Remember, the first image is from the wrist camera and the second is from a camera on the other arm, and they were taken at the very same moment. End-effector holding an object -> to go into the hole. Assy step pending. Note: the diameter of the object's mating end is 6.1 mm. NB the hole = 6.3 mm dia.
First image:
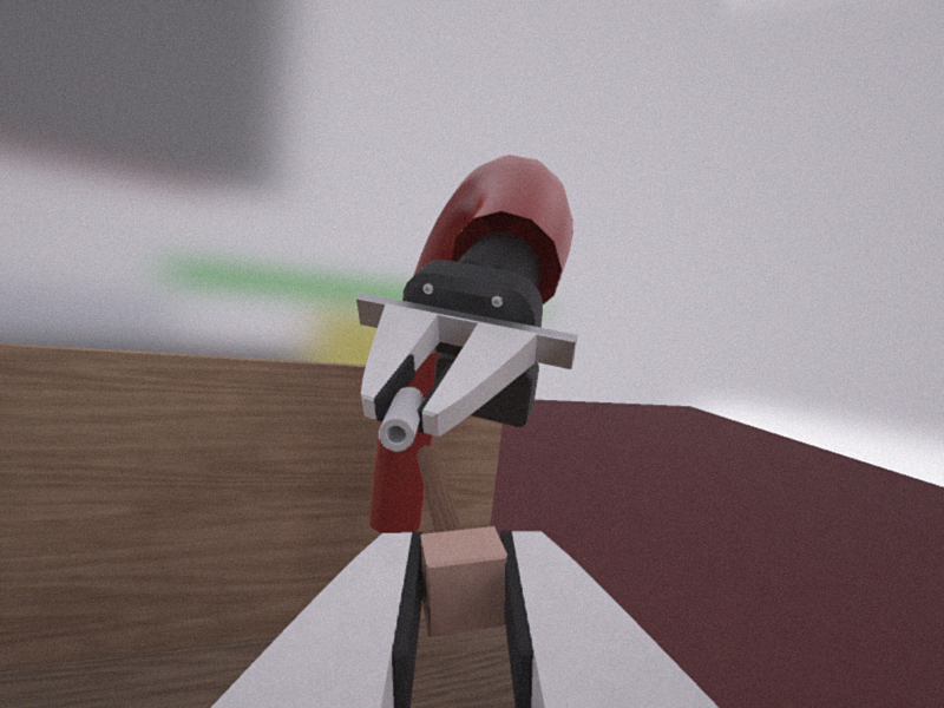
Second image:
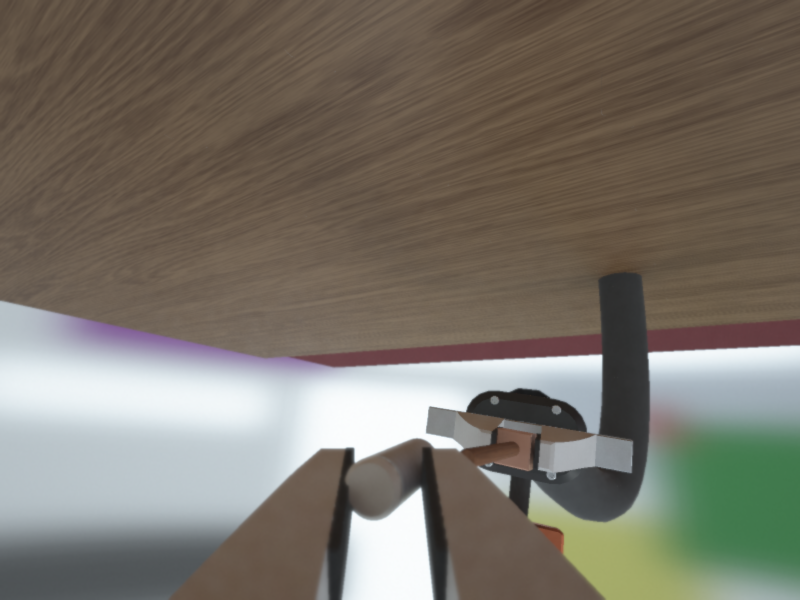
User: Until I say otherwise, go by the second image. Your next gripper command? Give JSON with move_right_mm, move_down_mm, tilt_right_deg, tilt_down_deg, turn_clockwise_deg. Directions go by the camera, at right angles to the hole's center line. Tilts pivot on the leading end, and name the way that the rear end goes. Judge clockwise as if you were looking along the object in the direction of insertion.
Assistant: {"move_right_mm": -11.4, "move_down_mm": -1.3, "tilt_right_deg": -11, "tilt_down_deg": -4, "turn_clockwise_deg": 0}
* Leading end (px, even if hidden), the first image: (426, 454)
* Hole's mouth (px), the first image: (396, 435)
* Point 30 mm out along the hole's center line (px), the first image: (381, 475)
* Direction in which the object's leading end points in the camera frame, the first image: [-0.20, -0.18, 0.96]
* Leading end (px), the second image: (466, 458)
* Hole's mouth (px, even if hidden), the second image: (418, 460)
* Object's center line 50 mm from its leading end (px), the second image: (507, 449)
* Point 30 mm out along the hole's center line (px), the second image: (440, 446)
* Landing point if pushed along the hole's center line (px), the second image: (458, 467)
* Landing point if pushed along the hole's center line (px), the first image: (430, 436)

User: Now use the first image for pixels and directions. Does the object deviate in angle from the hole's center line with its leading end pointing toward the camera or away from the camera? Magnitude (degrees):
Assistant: Away, 5°

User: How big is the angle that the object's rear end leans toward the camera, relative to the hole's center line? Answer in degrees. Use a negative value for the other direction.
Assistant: 5
